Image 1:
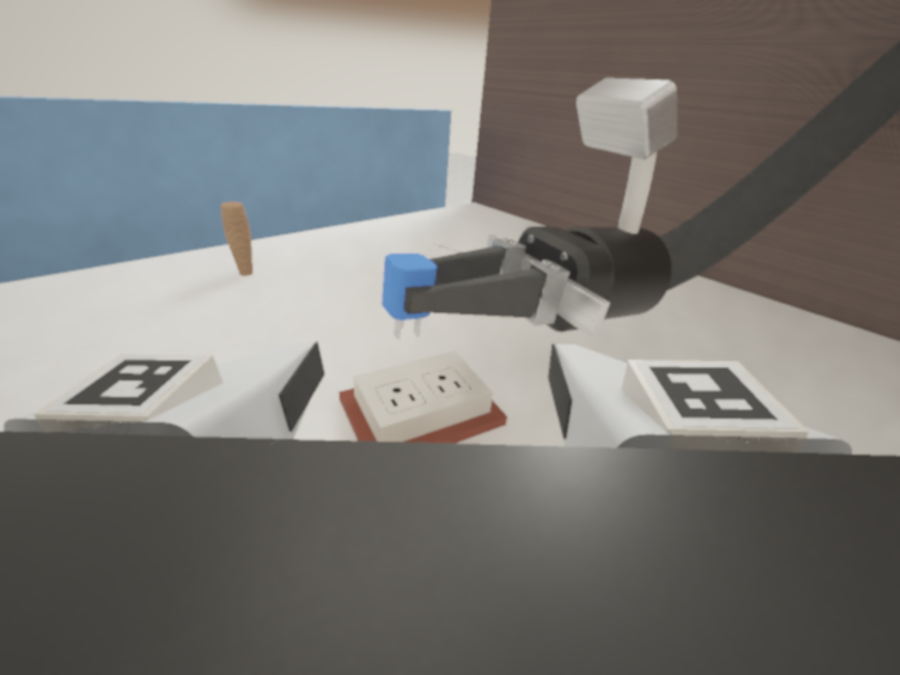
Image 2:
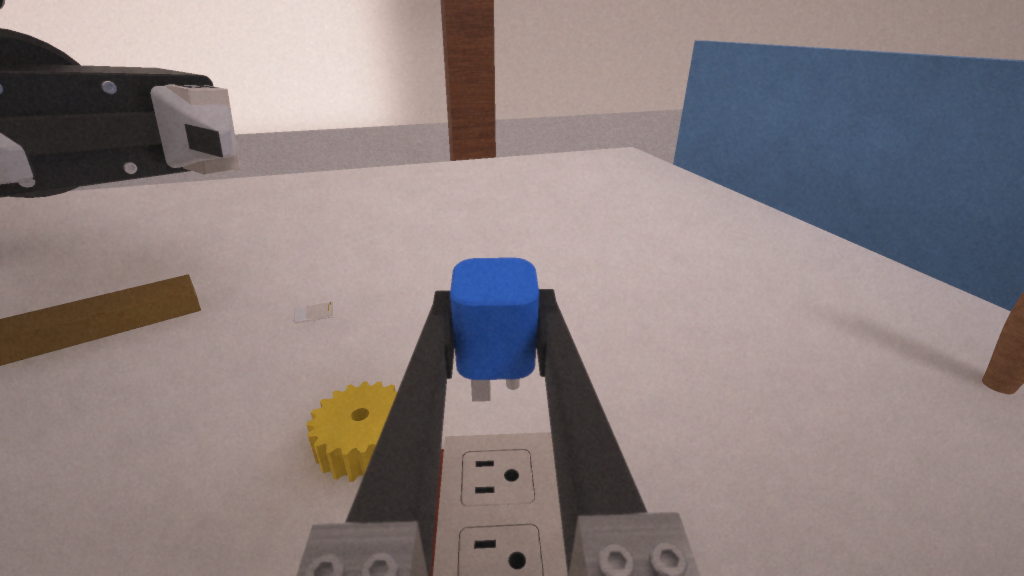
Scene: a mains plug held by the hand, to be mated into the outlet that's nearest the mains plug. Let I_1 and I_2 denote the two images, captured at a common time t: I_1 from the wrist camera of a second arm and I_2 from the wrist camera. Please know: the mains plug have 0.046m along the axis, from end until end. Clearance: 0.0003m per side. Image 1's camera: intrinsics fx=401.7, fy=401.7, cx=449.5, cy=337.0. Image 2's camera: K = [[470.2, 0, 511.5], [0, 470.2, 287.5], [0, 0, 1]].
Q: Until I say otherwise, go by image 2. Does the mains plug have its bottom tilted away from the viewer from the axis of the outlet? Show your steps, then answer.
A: Bottom at [496, 386]
30 mm back along its center line: [495, 319]
If it were straight, that would be at [495, 315]
The difference has a component of 4.3 px toward the viewer
At about 1.73 px/mm, that's 4.3 / 1.73 = 2.5 mm
Its tail end leans asin(2.5 / 30) = 5° that way, so its bottom points away from the viewer
=> Yes

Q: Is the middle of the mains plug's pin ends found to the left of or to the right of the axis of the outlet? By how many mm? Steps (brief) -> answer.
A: Bottom at [496, 386], outlet at [497, 475]
Gap along the axis ≈ 49.6 mm
Pushed straight in, it lands at [497, 479]
Its miss has a component of 0.5 px to the right
Scale that way ≈ 2.46 px/mm
Offset = 0.5 / 2.46 = 0.2 mm
=> 0.2 mm right

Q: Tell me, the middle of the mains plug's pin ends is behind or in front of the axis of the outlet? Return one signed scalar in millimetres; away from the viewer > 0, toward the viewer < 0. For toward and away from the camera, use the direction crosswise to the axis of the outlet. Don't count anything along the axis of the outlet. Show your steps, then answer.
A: Image 2: bottom at [496, 386], outlet at [497, 475]
Image 1: bottom at [403, 332], outlet at [400, 395]
Let g be the gap along the axis, d the offset away from image 2's camera, and s the offset to the right in image 2
s ≈ 0.2 mm
In image 2 it looks 29.4 mm out along the axis: 0.62 g + 0.78 d = 29.4
In image 1 it looks 38.1 mm out along the axis: 0.76 g - 0.24 d + 0.61 s = 38.1
Solving: g = 49.5 mm, d = -1.6 mm
=> -1.6
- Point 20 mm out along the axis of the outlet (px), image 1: [400, 371]
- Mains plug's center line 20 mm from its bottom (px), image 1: [406, 302]
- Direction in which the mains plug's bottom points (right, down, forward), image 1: [-0.15, 0.86, 0.50]
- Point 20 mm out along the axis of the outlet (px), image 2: [496, 441]
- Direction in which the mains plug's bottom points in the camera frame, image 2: [-0.01, 0.82, 0.57]
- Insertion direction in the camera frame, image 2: [0.00, 0.87, 0.50]
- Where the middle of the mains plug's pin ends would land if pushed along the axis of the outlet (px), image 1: [402, 394]

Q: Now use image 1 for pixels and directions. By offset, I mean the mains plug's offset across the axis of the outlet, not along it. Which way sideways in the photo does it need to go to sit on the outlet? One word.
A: left

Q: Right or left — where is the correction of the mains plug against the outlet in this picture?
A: Left

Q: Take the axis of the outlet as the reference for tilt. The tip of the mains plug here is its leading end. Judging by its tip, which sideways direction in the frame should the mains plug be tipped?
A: Right

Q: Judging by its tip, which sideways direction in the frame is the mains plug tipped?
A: Left
